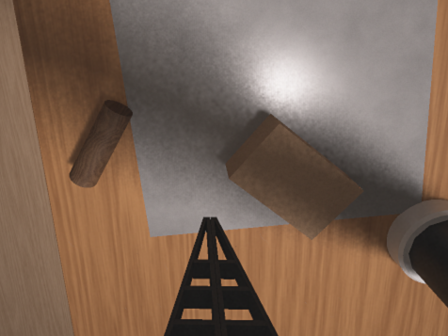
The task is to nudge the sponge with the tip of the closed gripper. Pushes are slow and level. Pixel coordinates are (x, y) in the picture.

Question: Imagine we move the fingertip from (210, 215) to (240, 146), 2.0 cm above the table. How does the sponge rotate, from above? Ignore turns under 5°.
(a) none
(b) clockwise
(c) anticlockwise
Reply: b

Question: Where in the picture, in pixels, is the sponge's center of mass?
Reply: (291, 176)

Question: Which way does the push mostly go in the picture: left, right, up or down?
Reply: up
